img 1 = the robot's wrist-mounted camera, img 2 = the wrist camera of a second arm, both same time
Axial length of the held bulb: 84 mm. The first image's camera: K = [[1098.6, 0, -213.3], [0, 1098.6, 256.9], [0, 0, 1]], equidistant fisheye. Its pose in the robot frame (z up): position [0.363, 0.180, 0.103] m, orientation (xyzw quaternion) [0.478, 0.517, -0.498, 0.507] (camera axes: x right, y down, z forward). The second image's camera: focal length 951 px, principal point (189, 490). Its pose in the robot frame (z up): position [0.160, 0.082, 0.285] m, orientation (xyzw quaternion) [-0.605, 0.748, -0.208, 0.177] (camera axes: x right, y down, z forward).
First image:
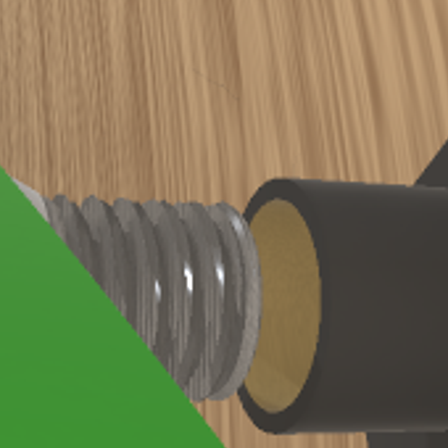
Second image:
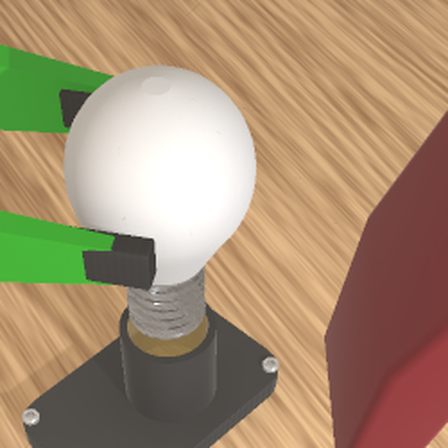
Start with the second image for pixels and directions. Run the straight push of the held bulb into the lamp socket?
Yes. It's lined up and straight, so push it straight in.

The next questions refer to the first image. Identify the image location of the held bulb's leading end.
(225, 302)

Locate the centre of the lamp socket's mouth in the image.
(273, 305)

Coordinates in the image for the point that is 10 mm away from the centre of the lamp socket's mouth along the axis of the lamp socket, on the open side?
(203, 304)

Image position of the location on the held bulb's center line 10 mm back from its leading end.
(152, 300)

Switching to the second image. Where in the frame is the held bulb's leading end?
(166, 311)

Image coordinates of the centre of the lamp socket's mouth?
(167, 325)

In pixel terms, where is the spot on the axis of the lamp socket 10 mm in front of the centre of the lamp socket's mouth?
(166, 304)

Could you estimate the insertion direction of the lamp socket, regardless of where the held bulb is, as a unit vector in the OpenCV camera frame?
[0.01, 0.53, 0.85]

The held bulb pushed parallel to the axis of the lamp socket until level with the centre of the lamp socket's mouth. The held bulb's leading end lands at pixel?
(167, 326)

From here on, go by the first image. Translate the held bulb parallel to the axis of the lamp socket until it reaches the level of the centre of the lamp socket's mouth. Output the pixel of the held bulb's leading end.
(273, 303)
